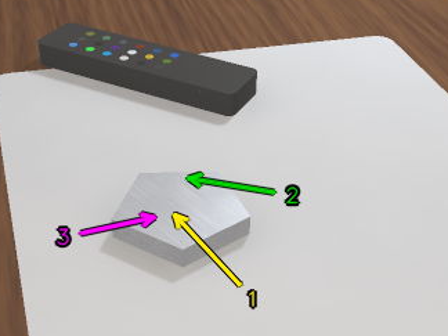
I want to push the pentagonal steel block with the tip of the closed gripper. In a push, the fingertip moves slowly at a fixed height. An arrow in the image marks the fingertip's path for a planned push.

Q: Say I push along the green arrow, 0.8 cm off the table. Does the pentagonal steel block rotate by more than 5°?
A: Yes
